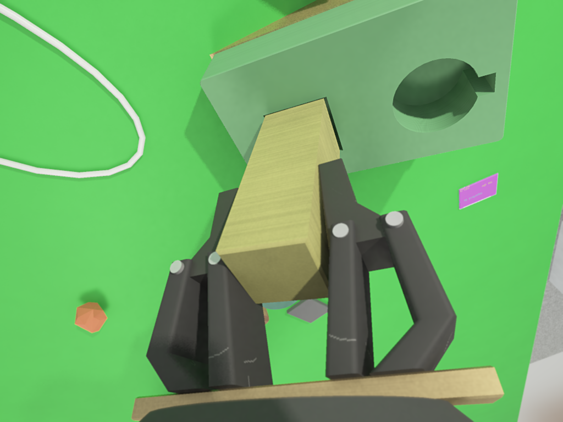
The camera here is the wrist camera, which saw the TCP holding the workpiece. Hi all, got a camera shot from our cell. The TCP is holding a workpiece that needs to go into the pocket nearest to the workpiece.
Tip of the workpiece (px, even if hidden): (303, 132)
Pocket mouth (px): (304, 133)
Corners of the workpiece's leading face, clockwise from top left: (268, 115), (322, 100), (337, 148), (287, 160)
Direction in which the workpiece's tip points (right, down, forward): [0.14, -0.69, 0.71]
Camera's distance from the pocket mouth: 17.4 cm
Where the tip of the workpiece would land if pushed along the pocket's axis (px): (303, 129)
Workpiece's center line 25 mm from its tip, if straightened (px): (300, 165)
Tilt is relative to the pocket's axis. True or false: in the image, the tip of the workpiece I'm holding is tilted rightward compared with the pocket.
True
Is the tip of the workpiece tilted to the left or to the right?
The tip is tilted to the right.
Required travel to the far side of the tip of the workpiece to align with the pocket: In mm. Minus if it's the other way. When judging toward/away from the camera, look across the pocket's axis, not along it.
+2.5
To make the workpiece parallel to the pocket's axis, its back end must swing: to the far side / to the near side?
Far side
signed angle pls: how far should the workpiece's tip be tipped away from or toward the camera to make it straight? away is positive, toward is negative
-4°
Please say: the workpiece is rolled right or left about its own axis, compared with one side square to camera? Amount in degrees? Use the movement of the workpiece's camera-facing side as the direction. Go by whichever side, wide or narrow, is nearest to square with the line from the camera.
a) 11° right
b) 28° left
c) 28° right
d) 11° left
b
